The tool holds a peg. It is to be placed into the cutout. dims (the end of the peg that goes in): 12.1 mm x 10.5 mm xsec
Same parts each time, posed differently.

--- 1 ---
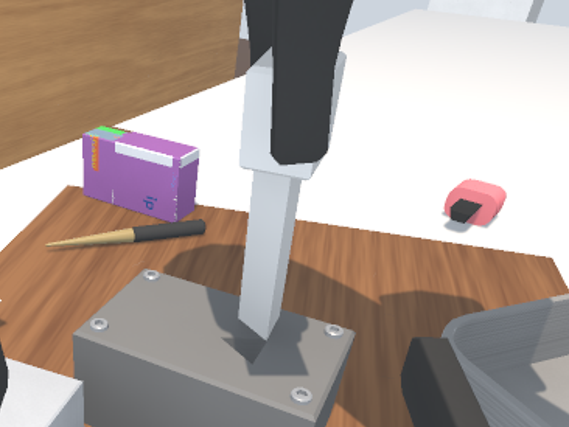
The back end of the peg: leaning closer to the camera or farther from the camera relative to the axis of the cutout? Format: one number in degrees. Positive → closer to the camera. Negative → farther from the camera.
+7
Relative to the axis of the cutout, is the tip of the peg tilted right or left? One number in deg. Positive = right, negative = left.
+2
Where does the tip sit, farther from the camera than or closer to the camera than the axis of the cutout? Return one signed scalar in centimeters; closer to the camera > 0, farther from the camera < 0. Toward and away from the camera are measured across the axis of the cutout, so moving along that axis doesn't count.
-1.07

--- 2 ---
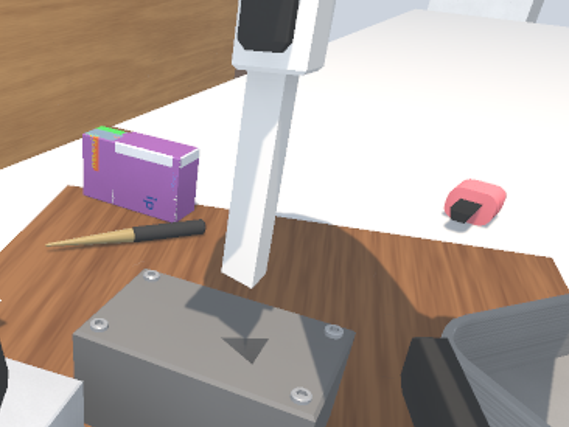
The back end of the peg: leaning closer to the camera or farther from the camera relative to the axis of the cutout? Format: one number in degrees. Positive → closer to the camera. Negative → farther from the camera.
-7
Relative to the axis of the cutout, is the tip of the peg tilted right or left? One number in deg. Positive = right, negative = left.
+1
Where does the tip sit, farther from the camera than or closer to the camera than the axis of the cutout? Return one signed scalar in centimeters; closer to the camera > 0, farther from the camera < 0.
-0.48

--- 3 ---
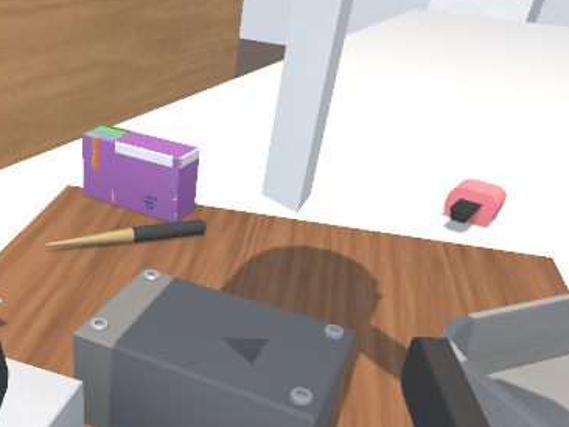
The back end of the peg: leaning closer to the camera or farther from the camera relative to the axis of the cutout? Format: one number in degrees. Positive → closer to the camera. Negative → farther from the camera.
0
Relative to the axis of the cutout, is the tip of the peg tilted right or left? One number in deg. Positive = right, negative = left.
0
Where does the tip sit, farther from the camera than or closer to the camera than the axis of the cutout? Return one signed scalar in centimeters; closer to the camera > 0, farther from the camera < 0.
-0.41
